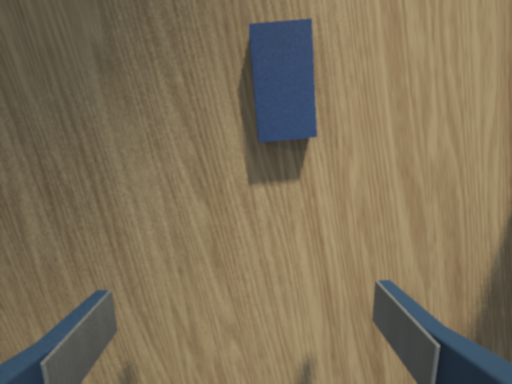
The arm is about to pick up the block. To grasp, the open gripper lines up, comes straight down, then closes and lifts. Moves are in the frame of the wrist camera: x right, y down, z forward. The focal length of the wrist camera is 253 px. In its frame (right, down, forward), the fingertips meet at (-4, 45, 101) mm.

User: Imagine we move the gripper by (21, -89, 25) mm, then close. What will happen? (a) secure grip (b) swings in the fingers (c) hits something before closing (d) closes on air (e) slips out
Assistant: a

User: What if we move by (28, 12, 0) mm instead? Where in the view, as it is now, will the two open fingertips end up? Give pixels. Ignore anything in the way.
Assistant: (186, 341) and (442, 330)

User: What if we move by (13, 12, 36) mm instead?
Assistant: (177, 301) and (367, 294)
